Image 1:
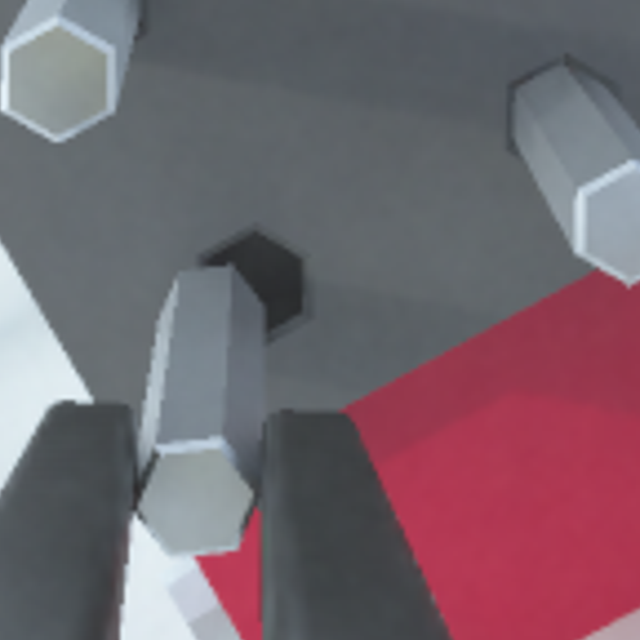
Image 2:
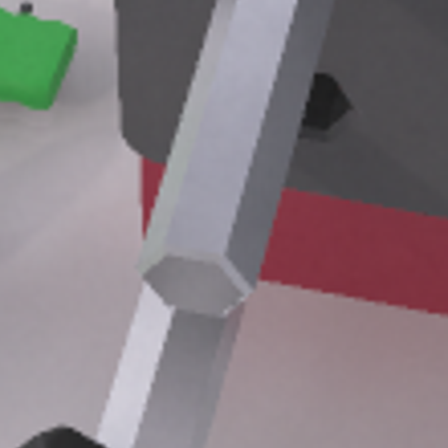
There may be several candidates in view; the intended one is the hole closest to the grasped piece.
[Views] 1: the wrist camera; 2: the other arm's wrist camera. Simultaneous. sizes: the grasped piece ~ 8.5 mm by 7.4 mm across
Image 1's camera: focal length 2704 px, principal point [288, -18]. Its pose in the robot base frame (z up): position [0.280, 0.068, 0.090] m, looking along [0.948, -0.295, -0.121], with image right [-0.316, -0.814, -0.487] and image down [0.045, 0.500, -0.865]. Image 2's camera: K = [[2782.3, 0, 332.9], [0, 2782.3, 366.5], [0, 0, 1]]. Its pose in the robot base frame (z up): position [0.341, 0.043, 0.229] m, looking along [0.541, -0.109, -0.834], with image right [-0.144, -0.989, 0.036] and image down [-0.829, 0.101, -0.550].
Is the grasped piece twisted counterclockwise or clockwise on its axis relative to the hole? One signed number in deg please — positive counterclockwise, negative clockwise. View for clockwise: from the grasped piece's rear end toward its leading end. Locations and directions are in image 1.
-22
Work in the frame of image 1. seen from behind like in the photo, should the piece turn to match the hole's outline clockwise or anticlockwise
anticlockwise
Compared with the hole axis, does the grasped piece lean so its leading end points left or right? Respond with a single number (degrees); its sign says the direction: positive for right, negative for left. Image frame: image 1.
+1
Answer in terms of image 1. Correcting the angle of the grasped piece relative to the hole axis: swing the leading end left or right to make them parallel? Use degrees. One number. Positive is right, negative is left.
-1
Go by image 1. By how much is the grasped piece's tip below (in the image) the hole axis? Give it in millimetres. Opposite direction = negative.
+1.9
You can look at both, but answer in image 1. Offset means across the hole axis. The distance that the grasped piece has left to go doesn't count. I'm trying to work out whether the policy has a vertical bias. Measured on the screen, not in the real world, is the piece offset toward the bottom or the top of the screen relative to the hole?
Bottom
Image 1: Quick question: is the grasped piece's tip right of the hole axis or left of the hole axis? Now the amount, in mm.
left, 3.5 mm
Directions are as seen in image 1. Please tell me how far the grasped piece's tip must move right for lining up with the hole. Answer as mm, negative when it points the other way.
+3.5
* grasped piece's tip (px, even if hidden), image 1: [211, 311]
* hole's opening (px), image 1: [255, 287]
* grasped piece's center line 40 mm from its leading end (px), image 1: [199, 458]
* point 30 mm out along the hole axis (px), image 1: [257, 391]
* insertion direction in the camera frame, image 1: [-0.02, -0.13, 0.99]
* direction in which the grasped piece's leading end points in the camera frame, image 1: [-0.01, -0.12, 0.99]
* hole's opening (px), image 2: [300, 104]
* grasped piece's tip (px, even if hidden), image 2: [254, 96]
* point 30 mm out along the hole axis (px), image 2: [220, 391]
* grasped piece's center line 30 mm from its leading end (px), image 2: [169, 380]
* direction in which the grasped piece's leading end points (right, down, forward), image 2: [0.21, -0.81, 0.55]
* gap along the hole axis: 0.2 mm
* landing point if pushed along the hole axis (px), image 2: [254, 95]
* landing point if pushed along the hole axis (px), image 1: [211, 310]
